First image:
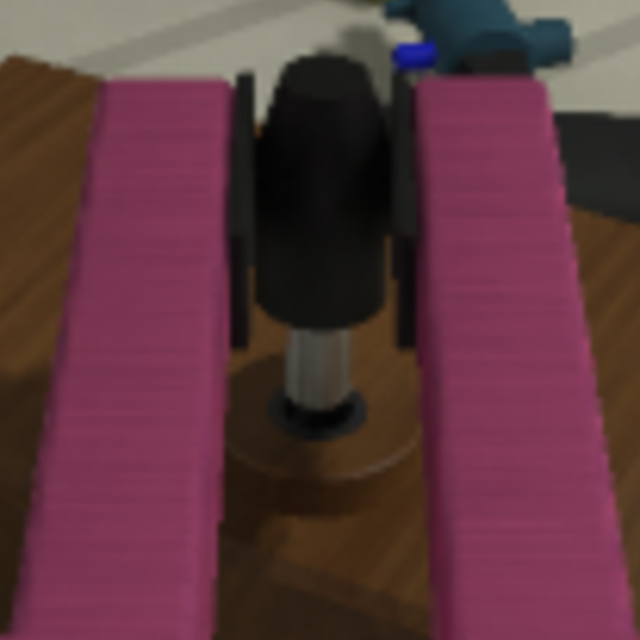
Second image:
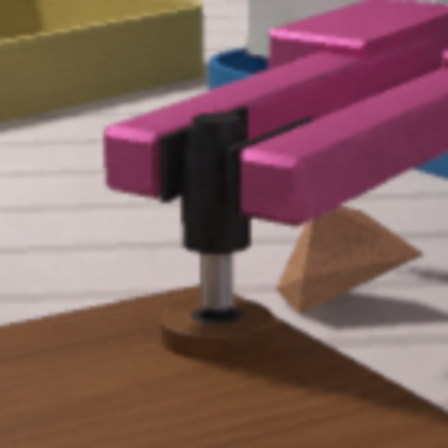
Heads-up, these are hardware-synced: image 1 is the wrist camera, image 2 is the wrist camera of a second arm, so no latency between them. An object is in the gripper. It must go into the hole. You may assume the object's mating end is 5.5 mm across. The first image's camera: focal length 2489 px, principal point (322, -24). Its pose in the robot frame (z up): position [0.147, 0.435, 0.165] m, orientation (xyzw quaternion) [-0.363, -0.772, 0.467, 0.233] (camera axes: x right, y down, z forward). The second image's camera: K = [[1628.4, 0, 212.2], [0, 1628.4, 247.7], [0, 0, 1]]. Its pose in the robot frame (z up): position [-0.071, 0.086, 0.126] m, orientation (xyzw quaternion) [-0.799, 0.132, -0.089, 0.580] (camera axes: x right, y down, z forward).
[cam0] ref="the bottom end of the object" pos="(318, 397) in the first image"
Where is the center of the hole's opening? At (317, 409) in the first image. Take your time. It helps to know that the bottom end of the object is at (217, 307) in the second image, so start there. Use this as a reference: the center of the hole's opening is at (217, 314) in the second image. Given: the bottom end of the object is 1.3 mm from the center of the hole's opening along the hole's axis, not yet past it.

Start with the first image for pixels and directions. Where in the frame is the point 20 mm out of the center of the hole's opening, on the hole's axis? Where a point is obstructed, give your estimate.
(322, 215)
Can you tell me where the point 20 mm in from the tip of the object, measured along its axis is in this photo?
(322, 202)
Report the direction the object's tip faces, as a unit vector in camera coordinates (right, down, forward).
[-0.02, 0.89, 0.46]
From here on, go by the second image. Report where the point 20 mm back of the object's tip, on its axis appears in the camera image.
(216, 190)
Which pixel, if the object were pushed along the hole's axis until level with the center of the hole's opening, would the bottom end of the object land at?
(217, 315)
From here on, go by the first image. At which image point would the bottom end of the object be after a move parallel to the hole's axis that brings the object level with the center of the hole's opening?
(317, 409)
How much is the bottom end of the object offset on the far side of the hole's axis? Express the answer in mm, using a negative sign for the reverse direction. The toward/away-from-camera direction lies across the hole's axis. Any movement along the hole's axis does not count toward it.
0
